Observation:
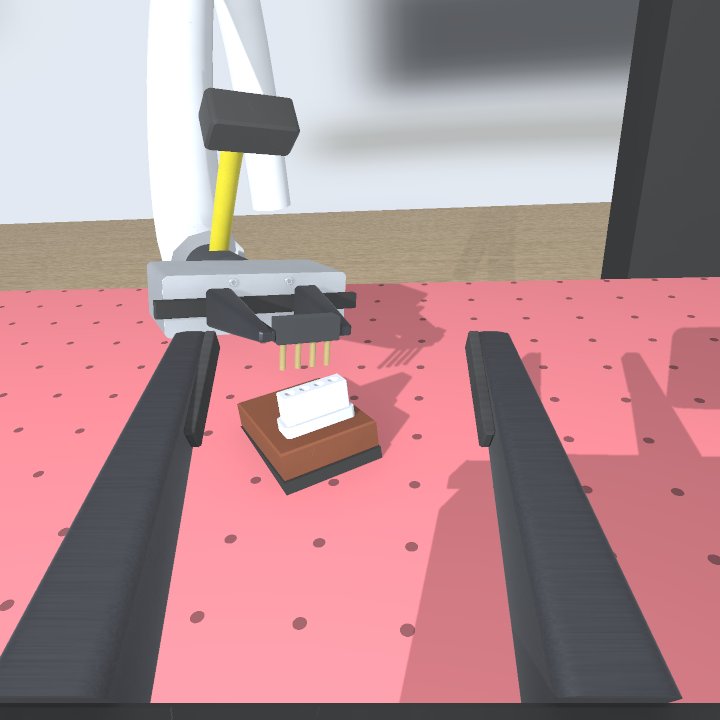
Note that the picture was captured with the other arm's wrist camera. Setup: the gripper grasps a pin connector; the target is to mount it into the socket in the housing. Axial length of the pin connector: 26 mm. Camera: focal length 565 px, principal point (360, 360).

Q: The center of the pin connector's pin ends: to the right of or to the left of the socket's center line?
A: Left

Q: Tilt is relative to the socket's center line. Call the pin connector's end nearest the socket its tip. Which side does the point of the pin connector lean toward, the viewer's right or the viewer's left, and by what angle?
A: The viewer's left, 10°

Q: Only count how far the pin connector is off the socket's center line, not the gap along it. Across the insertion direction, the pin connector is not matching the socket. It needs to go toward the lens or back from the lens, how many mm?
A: Toward the lens, 3.8 mm.

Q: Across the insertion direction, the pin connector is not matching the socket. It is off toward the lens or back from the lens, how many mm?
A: Back from the lens, 3.8 mm.

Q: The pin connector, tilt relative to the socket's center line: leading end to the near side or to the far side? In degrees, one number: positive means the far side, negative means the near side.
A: -4

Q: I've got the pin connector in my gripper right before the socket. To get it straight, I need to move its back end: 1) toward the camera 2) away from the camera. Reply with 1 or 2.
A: 1
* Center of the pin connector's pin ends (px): (304, 366)
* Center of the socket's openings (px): (311, 386)
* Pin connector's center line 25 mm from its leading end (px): (306, 319)
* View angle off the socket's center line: 65°
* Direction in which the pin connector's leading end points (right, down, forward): [-0.06, 0.95, 0.31]
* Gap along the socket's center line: 9.4 mm
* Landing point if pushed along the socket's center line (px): (307, 383)
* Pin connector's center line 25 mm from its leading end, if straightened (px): (297, 320)
